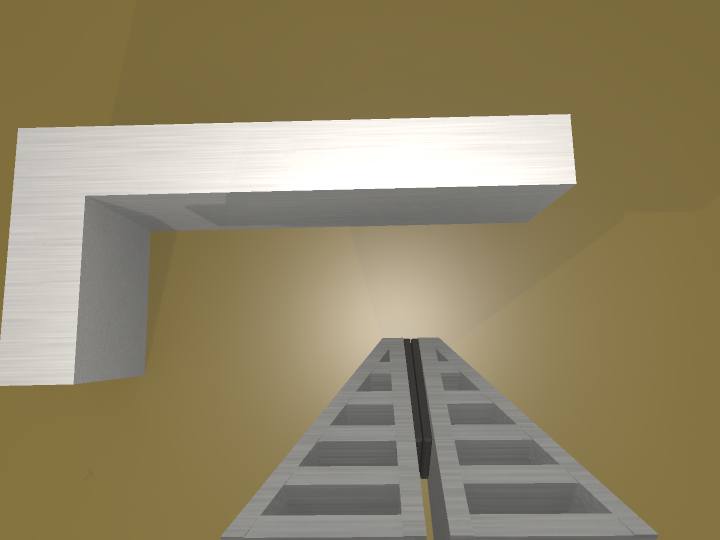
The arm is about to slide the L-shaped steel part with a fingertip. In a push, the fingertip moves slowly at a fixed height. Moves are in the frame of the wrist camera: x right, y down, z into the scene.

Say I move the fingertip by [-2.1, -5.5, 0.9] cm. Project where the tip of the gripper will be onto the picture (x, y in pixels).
[319, 125]

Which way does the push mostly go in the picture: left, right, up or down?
up

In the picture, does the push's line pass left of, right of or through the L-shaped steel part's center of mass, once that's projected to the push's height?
Right of it

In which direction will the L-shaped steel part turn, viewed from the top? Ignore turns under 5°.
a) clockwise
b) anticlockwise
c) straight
b
